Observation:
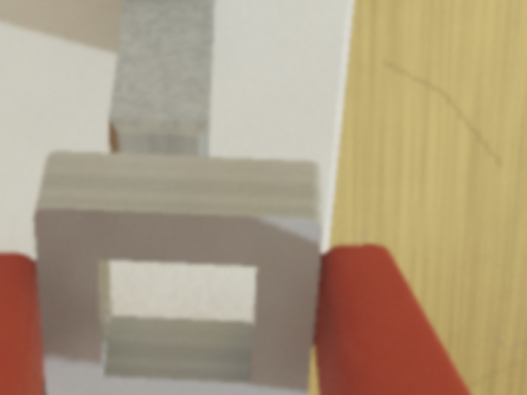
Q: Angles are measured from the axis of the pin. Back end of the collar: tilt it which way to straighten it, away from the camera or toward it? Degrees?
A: Toward the camera, 1.9°

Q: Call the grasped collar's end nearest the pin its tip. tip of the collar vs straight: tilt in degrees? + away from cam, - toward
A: -1.9°

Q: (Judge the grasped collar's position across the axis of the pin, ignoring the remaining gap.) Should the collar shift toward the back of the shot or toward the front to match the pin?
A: Toward the back

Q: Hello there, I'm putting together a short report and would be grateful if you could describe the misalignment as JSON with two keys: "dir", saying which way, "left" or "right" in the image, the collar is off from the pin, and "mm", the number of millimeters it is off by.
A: {"dir": "right", "mm": 2}
